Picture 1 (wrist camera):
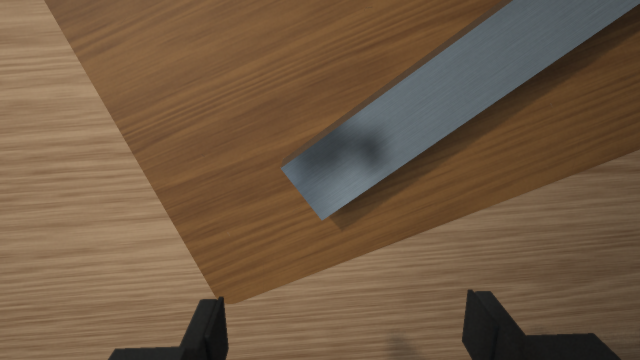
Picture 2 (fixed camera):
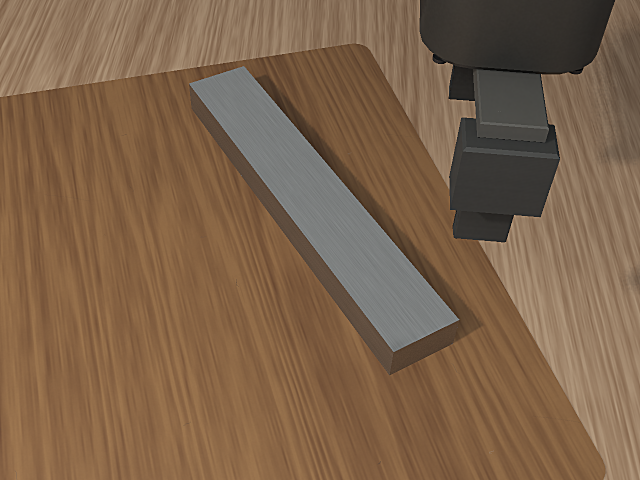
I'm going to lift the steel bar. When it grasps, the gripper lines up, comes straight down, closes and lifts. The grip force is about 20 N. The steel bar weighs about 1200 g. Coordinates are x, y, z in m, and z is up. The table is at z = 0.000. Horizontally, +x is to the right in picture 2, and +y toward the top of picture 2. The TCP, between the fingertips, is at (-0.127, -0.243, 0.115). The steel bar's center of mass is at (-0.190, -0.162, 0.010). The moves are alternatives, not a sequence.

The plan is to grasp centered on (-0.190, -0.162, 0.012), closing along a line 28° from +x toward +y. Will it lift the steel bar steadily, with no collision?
Yes.

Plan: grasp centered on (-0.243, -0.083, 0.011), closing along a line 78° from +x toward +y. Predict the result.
It slips out as the fingers close.

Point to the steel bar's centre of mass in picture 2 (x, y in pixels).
(306, 199)

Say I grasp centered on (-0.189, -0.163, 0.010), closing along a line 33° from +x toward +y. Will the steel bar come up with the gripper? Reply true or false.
true

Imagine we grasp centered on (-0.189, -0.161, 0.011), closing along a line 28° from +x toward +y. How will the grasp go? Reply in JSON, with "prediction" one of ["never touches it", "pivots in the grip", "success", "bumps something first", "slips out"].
{"prediction": "success"}

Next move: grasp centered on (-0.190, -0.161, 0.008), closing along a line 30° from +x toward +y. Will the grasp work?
Yes
